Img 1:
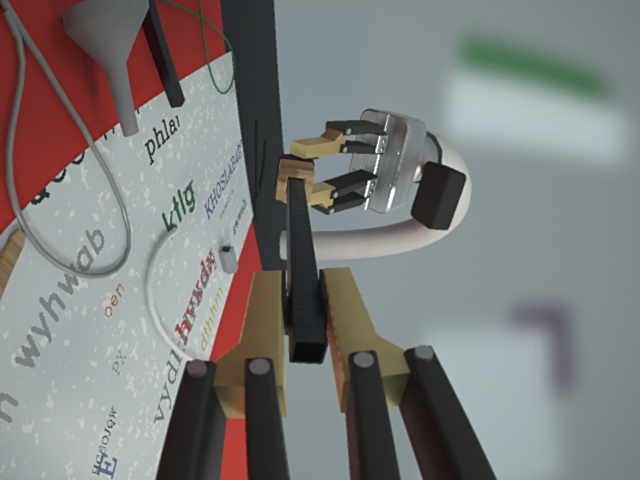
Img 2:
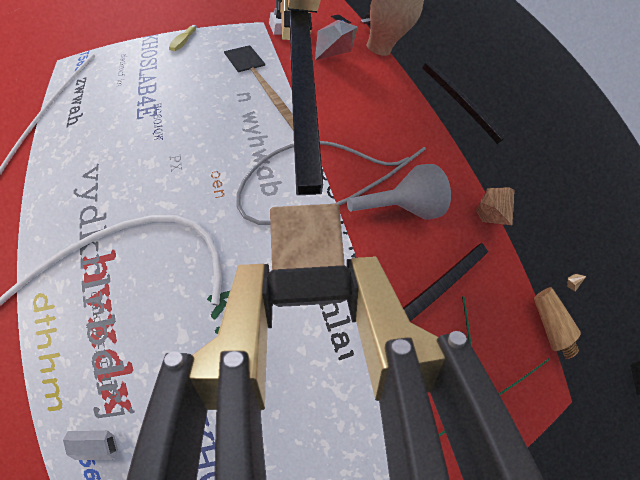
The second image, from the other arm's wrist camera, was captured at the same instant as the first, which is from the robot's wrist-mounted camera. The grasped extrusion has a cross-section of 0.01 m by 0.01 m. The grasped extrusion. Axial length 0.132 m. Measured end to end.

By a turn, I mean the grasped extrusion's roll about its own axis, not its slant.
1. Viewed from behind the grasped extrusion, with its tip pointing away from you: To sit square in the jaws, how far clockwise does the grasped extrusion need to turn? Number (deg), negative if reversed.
-10
